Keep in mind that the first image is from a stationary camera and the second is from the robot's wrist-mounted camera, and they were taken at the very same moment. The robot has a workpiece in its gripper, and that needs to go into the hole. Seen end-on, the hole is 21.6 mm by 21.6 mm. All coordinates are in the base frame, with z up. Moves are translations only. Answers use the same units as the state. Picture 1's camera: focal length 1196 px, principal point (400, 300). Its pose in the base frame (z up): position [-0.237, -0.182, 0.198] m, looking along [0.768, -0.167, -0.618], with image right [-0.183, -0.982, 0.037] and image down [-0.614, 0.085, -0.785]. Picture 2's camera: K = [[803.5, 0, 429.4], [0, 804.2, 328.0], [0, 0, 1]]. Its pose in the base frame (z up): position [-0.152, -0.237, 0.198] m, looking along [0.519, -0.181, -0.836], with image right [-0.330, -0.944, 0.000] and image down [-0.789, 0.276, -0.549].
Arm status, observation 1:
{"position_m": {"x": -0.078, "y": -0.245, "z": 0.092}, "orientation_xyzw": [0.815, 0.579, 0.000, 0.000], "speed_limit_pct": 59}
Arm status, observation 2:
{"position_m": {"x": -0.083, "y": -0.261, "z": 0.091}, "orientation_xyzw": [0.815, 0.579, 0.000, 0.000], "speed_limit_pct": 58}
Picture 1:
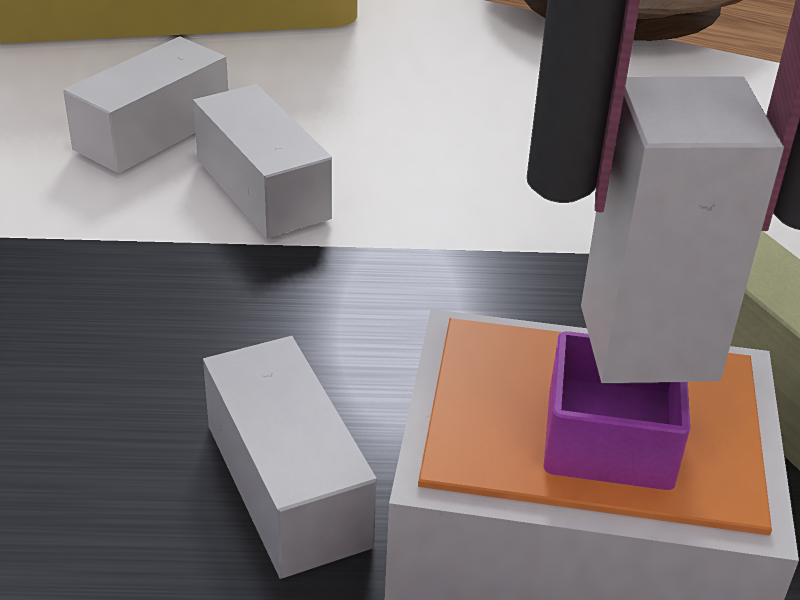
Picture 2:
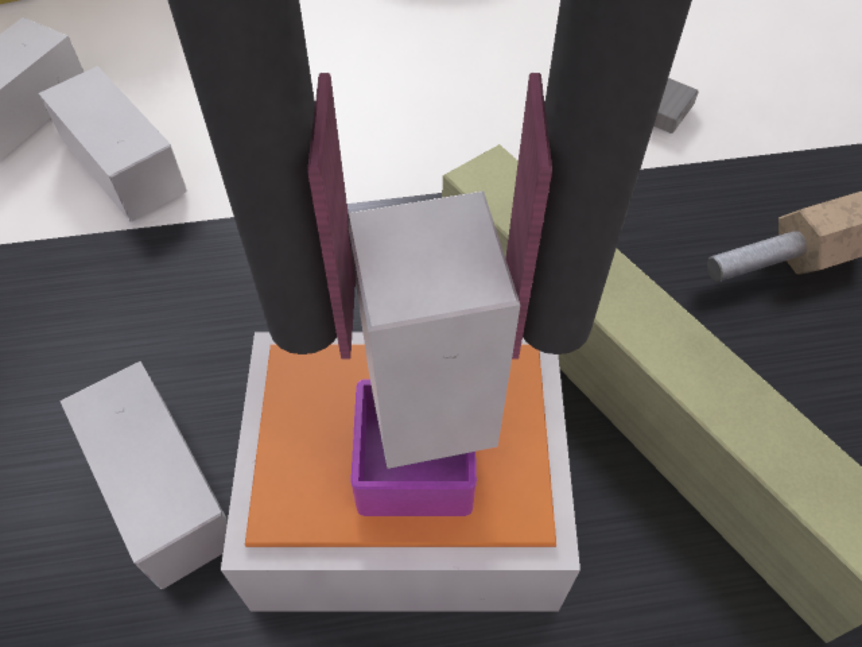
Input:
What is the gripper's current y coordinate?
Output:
-0.261 m
